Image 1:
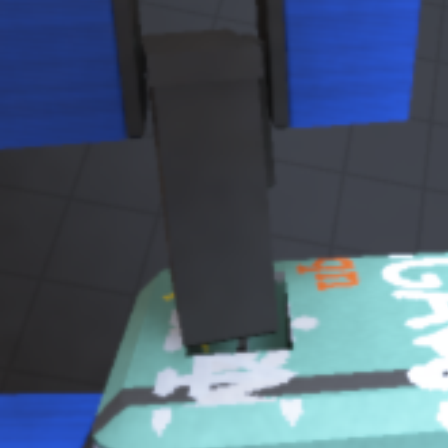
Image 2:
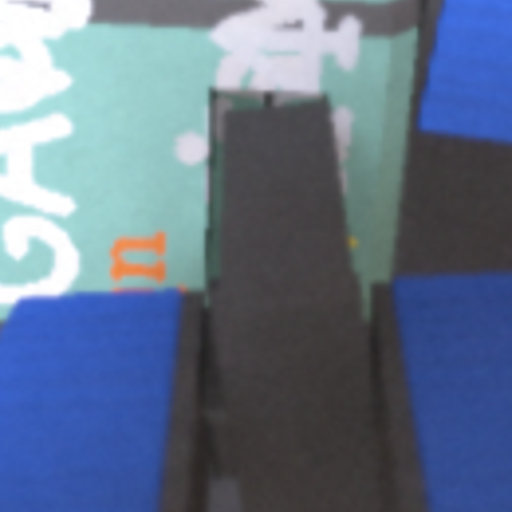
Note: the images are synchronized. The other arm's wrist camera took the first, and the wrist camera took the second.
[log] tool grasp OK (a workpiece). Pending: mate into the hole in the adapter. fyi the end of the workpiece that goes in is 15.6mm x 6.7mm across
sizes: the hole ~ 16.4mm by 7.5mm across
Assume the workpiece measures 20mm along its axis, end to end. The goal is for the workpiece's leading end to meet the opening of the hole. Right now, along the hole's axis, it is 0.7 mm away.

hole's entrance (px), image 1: (240, 308)
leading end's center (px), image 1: (219, 301)
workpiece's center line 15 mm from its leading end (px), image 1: (200, 113)
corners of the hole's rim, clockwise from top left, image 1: (198, 275), (284, 271), (293, 349), (184, 356)
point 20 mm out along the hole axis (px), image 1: (230, 53)
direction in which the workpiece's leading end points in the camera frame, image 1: [0.05, 0.97, 0.25]
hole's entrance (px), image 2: (264, 197)
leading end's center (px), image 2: (288, 205)
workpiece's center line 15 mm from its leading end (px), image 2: (299, 365)
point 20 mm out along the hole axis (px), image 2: (252, 426)
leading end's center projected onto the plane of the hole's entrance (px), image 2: (289, 199)
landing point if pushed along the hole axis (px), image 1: (219, 309)
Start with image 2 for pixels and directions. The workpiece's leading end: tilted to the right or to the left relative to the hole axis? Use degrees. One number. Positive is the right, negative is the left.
-3
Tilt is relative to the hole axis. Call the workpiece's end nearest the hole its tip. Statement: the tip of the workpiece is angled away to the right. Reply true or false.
false
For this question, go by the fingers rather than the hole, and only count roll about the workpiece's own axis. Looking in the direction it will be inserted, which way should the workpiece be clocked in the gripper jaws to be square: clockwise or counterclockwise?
Clockwise
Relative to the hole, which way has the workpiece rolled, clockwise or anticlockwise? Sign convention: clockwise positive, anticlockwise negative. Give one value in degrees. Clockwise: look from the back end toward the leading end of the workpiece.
-8
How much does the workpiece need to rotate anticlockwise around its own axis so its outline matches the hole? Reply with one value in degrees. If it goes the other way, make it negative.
-8
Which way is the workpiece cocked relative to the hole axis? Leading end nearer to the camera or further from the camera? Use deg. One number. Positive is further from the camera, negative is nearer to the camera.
1
